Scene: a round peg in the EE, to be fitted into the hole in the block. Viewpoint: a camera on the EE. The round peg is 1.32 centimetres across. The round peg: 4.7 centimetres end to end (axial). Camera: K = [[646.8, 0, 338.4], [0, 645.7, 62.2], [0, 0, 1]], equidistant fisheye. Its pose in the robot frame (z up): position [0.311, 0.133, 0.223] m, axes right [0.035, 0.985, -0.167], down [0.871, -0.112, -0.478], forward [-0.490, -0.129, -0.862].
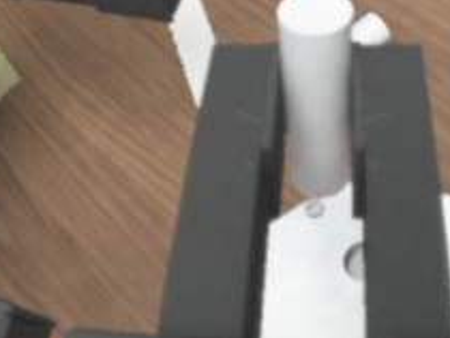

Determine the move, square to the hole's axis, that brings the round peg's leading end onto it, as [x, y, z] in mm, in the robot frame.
[5.7, -0.1, 0.0]

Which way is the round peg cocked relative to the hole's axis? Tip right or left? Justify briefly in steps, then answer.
Tip at (320, 175)
30 mm back along its center line: (317, 79)
If it were straight, that would be at (289, 123)
The difference has a component of 24.5 px right
At about 5.17 px/mm, that's 24.5 / 5.17 = 4.7 mm
Its tail end leans asin(4.7 / 30) = 9° that way, so its tip points left
Answer: left

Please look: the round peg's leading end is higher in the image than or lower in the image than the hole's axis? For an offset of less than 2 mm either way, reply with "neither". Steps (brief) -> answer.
Tip at (320, 175), hole at (363, 261)
Gap along the axis ≈ 72.5 mm
Pushed straight in, it lands at (362, 244)
Its miss has a component of 16.6 px up in the image
Scale that way ≈ 2.93 px/mm
Offset = 16.6 / 2.93 = 5.7 mm
Answer: higher

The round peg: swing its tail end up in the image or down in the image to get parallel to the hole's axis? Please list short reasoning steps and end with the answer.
Tip at (320, 175)
30 mm back along its center line: (317, 79)
If it were straight, that would be at (289, 123)
The difference has a component of 46.8 px up in the image
At about 4.75 px/mm, that's 46.8 / 4.75 = 9.9 mm
Its tail end leans asin(9.9 / 30) = 19° that way, so its tip points down in the image
Answer: down

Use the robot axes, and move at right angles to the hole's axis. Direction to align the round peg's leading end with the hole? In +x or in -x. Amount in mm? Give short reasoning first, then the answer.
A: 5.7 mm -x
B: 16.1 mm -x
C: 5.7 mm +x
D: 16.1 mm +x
Move right ≈ 0.1 mm, along [0.04, 1.00, 0.00]
Move down in the image ≈ 5.7 mm, along [1.00, -0.04, 0.00]
x: 0.1 × 0.04 + 5.7 × 1.0 = 5.7 mm
Answer: C
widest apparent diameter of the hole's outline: 42 px
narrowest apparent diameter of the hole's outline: 40 px
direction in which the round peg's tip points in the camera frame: [0.00, 0.75, 0.67]
